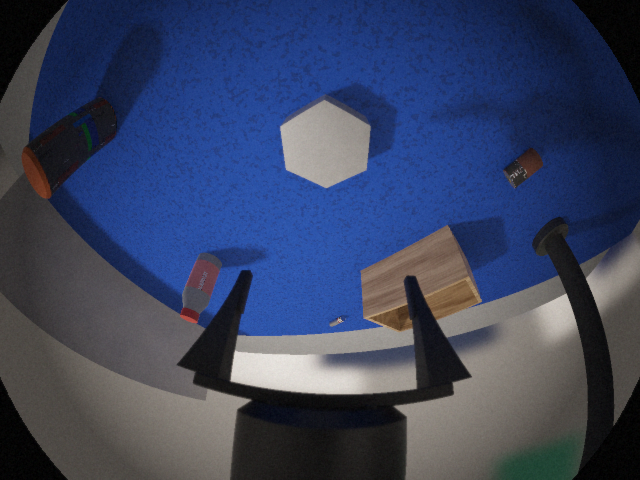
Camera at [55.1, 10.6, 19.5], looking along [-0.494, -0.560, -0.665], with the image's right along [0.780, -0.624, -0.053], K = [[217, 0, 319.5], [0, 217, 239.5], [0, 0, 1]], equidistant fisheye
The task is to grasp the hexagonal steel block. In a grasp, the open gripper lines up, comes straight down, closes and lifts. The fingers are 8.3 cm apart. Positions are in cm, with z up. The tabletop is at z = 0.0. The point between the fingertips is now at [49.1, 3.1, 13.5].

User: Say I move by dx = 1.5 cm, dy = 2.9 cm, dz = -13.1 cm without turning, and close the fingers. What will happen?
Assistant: It's held firmly, and lifts cleanly.

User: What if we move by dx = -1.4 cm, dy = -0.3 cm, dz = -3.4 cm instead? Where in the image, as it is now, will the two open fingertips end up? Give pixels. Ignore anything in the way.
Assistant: [255, 238] and [377, 242]

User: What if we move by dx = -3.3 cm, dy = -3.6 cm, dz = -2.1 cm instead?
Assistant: [269, 284] and [376, 288]
